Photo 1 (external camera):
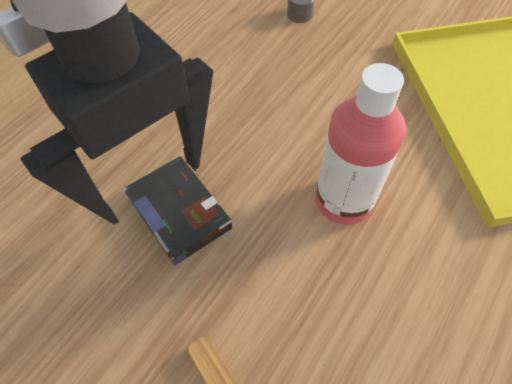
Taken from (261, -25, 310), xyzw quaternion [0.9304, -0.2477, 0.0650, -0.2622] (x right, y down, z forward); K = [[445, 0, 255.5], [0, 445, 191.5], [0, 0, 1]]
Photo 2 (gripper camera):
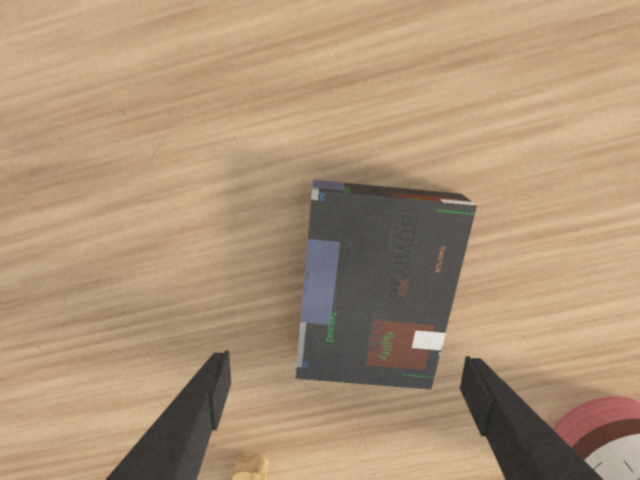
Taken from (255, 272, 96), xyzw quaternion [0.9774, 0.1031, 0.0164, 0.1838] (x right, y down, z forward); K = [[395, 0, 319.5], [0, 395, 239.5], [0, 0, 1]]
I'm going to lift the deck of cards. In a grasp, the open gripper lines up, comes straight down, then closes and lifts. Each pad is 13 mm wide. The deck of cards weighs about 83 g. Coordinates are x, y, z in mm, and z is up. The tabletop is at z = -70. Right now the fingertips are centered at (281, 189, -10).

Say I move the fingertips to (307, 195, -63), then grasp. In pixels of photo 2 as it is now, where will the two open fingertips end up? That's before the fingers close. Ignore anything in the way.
(313, 289) and (481, 293)

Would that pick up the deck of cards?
No.

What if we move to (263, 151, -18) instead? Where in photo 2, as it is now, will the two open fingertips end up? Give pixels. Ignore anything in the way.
(175, 425) and (376, 430)

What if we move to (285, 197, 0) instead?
(238, 369) and (492, 375)

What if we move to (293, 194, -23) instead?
(272, 337) and (486, 342)

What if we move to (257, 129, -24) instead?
(160, 449) and (344, 453)
